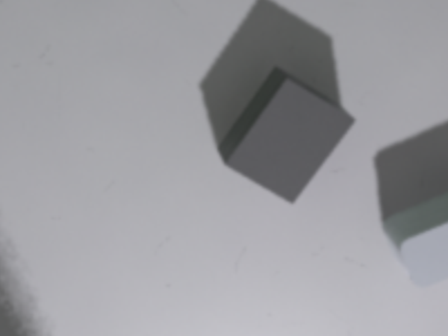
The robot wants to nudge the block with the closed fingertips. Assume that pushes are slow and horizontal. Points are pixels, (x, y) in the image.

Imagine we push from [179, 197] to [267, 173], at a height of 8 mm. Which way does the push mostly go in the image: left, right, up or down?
right

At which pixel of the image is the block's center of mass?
[284, 134]

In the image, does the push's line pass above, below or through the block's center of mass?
Below it

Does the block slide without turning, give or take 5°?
No.
